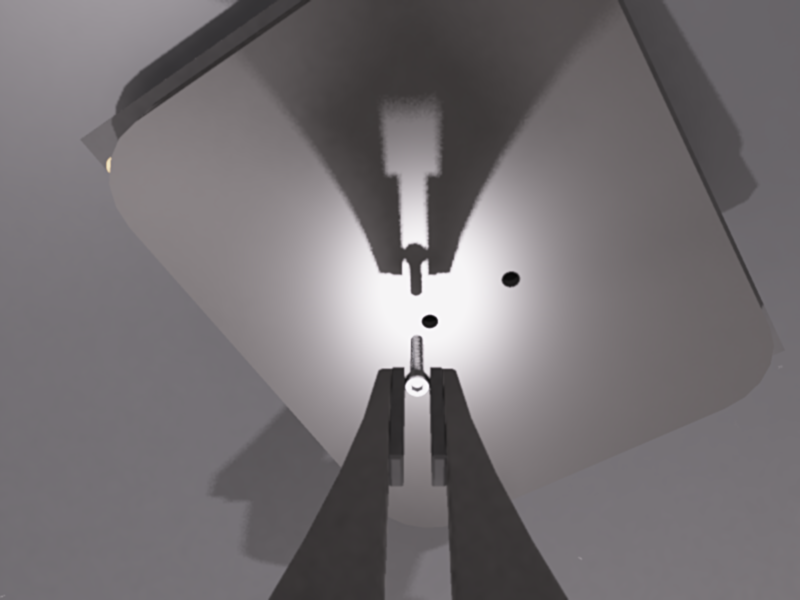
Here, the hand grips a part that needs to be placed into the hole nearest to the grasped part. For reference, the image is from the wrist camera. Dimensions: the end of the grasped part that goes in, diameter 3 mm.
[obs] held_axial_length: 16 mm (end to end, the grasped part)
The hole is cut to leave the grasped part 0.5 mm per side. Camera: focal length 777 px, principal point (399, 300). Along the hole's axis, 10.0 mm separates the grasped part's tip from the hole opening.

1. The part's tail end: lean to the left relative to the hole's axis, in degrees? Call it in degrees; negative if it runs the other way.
0
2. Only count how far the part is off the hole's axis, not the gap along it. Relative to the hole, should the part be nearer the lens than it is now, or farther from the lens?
Farther
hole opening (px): (429, 321)
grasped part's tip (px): (417, 339)
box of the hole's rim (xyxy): [420, 313, 439, 329]
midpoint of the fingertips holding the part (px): (417, 379)
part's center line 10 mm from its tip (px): (417, 368)
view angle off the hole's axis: 32°
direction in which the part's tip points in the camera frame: [0.02, -0.51, 0.86]
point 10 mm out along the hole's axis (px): (430, 347)
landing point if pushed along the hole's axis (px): (416, 314)
